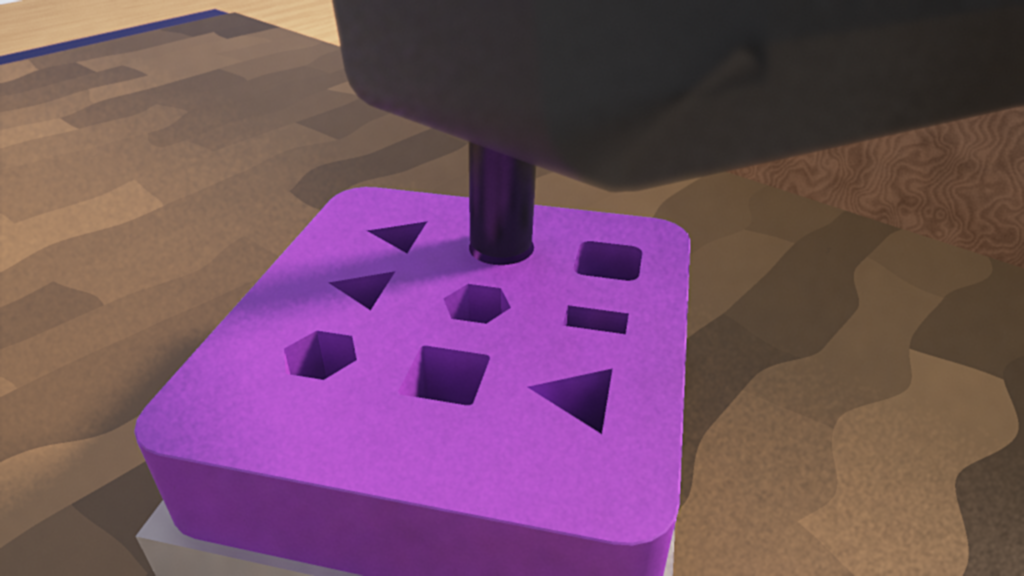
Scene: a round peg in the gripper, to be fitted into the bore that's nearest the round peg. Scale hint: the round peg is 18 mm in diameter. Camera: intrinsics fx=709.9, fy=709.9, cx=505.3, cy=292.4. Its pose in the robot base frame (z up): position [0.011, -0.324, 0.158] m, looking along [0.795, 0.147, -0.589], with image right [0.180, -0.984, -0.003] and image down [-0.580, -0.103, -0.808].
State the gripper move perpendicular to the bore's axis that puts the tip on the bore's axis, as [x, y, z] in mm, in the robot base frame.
[0.3, -0.1, 0.0]
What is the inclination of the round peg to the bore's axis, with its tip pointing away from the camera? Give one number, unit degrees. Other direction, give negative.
3
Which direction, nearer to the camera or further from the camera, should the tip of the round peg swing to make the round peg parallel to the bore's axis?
nearer
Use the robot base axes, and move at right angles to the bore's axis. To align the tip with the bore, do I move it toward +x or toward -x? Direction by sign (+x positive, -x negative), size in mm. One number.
0.3
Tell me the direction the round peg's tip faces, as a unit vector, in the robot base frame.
[0.05, 0.03, -1.00]
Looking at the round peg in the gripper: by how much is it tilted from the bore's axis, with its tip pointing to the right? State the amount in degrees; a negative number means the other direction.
-1
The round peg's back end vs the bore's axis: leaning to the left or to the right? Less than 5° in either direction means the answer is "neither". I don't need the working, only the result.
neither
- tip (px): (500, 238)
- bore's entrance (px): (501, 247)
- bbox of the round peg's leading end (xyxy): [469, 221, 532, 257]
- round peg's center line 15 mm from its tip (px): (501, 193)
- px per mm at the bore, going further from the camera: 1.9
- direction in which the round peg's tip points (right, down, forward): [-0.02, 0.78, 0.63]
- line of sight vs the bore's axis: 58°
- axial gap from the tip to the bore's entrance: 2.9 mm
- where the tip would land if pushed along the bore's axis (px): (501, 247)
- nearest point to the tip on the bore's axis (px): (501, 238)
